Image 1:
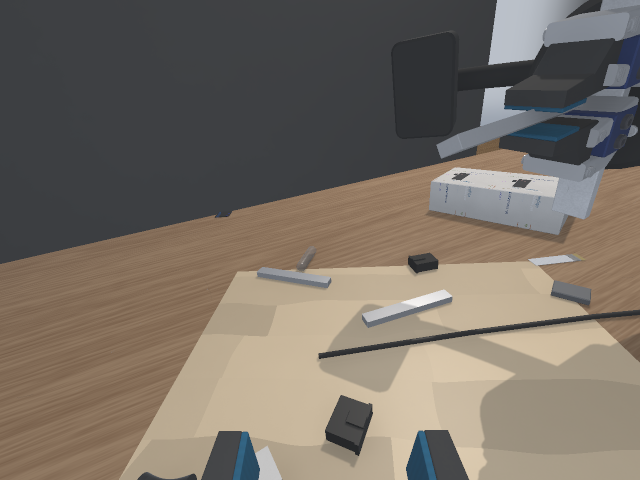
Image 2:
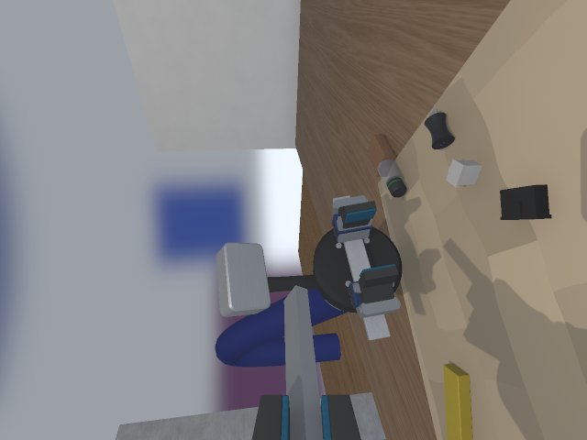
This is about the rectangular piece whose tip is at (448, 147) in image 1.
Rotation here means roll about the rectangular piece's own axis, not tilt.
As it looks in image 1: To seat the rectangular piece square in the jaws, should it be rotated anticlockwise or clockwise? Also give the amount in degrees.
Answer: clockwise, 29.1 degrees

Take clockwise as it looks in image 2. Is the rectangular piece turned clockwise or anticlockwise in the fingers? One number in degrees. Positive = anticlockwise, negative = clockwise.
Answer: -29.1

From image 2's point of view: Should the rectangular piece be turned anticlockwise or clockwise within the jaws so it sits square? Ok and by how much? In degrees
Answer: anticlockwise, 29.1 degrees
